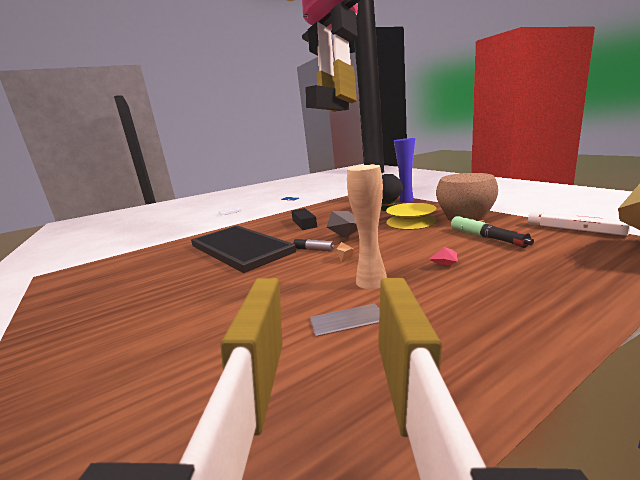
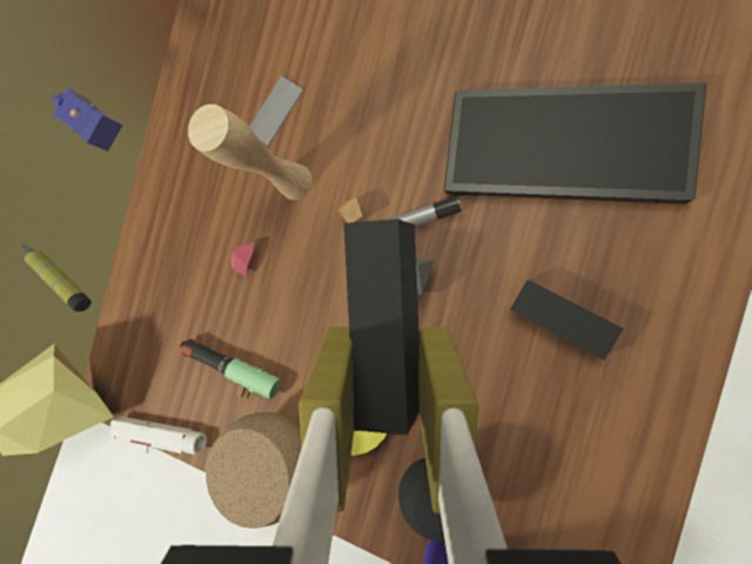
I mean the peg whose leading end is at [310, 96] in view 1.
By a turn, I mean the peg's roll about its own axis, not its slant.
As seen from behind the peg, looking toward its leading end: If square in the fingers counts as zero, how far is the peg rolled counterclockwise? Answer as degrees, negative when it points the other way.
+16

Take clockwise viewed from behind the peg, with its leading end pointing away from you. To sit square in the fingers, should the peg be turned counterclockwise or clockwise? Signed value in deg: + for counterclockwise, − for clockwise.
-16

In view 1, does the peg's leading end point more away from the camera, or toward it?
toward

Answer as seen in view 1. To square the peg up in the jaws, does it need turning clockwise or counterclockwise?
counterclockwise

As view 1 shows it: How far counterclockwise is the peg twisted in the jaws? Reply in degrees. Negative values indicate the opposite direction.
-16
